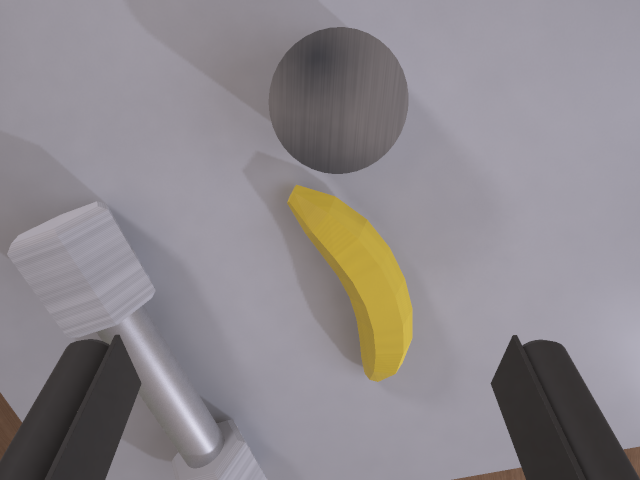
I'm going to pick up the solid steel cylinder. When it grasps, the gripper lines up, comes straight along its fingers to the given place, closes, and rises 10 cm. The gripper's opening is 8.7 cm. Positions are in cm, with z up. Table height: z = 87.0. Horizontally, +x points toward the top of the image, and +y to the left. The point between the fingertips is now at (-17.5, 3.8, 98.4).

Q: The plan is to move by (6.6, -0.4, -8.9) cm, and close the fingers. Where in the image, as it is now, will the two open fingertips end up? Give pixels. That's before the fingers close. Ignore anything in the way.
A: (211, 58) and (445, 59)

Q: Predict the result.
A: It's held firmly, and lifts cleanly.

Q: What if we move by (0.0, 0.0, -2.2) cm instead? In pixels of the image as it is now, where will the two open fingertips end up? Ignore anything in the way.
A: (164, 307) and (468, 308)
